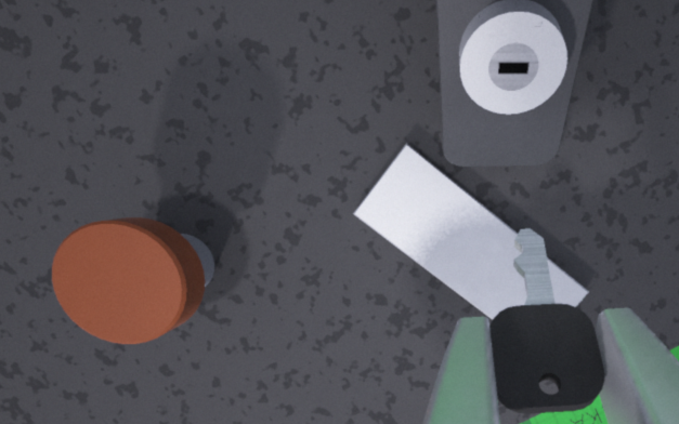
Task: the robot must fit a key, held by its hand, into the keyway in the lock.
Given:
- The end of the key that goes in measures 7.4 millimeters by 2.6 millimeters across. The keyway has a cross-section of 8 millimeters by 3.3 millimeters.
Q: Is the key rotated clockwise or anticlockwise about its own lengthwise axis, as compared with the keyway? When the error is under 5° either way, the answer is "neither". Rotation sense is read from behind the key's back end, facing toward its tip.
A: neither
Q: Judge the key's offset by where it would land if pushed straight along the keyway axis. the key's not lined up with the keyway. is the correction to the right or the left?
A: to the right
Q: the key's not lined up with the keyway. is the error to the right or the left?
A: to the left
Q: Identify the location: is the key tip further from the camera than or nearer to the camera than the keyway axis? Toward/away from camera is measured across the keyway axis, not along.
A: Further
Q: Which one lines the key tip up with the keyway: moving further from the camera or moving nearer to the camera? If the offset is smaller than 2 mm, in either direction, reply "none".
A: Nearer
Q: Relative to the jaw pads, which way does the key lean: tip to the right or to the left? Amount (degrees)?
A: 0.5° right
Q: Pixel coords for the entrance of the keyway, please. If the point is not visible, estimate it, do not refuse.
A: (513, 67)
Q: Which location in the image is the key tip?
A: (525, 232)
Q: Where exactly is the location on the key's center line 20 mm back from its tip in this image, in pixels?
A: (536, 307)
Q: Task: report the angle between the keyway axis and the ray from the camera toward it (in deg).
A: 31.2
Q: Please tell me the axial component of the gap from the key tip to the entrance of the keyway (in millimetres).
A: 44.9
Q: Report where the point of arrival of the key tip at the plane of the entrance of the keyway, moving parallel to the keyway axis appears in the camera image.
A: (506, 114)
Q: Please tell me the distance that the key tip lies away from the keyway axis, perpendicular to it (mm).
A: 14.2
